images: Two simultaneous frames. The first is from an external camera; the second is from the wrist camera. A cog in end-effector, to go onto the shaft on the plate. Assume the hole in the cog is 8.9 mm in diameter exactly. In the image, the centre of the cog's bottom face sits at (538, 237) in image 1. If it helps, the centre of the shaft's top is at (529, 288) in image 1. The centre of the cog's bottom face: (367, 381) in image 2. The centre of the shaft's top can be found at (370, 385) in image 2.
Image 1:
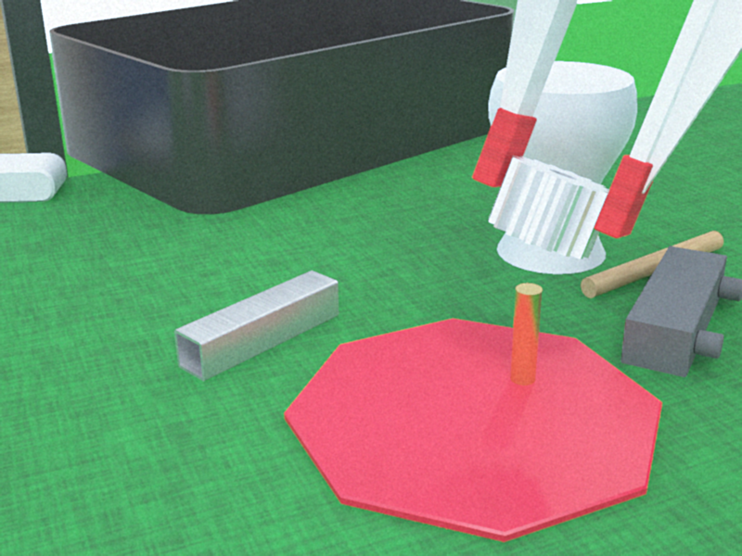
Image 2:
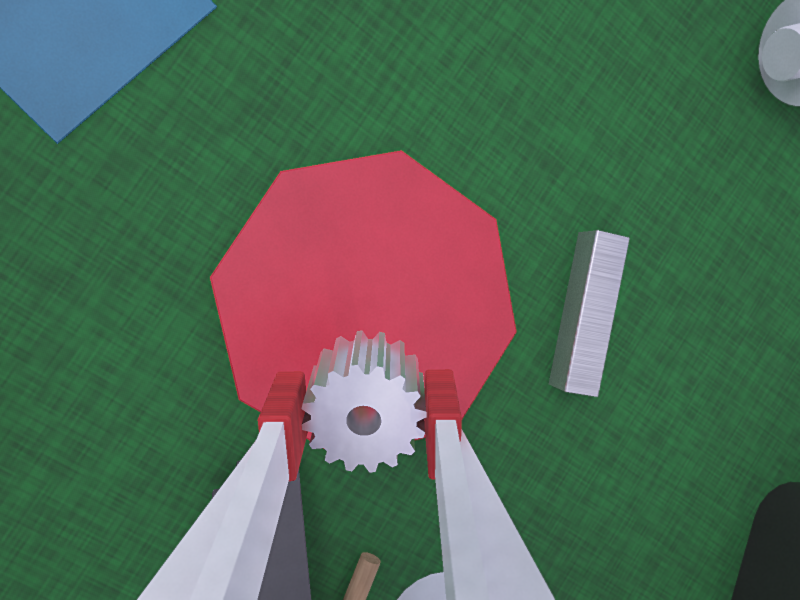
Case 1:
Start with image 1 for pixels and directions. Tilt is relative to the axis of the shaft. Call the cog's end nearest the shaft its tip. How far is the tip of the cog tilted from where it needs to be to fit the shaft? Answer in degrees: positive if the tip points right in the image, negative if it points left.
-17°
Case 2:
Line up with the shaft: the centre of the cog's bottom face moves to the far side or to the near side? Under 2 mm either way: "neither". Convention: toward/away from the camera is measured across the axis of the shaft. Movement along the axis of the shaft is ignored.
Far side
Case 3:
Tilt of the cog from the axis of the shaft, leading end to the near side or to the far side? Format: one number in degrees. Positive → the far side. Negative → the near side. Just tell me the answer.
-13
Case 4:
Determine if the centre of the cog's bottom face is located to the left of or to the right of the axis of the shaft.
Right
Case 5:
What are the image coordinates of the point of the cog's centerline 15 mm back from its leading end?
(556, 191)
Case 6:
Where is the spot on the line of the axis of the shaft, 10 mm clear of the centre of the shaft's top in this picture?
(530, 260)
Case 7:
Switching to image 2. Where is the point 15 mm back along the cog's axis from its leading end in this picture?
(364, 409)
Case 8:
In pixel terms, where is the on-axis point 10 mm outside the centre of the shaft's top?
(375, 391)
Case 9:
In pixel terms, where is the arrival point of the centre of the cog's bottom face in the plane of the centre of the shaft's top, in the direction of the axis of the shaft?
(357, 368)
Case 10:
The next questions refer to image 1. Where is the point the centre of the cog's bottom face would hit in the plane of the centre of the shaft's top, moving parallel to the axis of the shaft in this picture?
(533, 298)
